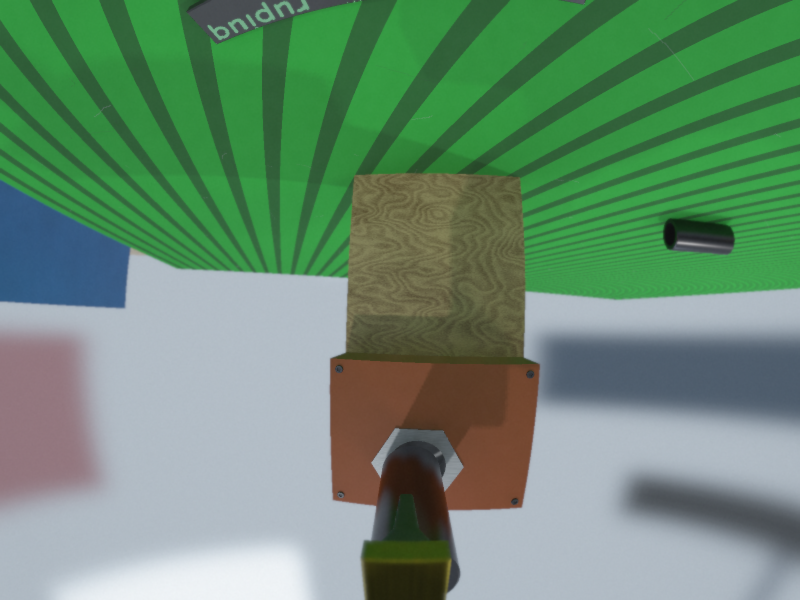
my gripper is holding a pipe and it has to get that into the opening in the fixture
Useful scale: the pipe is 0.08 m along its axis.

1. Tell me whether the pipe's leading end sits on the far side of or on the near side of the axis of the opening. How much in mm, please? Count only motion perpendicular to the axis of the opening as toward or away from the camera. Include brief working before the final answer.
Tip at (411, 471), opening at (417, 466)
Gap along the axis ≈ 4.0 mm
Pushed straight in, it lands at (411, 467)
Its miss has a component of 2.3 px to the far side
Scale that way ≈ 1.57 px/mm
Offset = 2.3 / 1.57 = 1.5 mm
Final answer: far side, 1.5 mm
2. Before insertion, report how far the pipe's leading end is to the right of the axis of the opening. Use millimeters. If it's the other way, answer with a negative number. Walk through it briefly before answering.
Tip at (411, 471), opening at (417, 466)
Gap along the axis ≈ 4.0 mm
Pushed straight in, it lands at (411, 467)
Its miss has a component of 5.4 px left
Scale that way ≈ 1.82 px/mm
Offset = 5.4 / 1.82 = 3.0 mm
Final answer: -3.0
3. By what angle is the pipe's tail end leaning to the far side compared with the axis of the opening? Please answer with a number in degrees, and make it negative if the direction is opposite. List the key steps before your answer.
Tip at (411, 471)
20 mm back along its center line: (411, 490)
If it were straight, that would be at (408, 488)
The difference has a component of 1.1 px to the far side
At about 1.7 px/mm, that's 1.1 / 1.7 = 0.6 mm
Its tail end leans asin(0.6 / 20) = 2° that way, so its tip points to the near side
Final answer: 2
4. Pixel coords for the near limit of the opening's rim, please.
(420, 440)
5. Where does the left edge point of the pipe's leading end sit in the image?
(382, 468)
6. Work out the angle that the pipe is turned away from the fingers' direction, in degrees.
0°
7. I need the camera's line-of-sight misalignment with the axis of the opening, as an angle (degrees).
26°
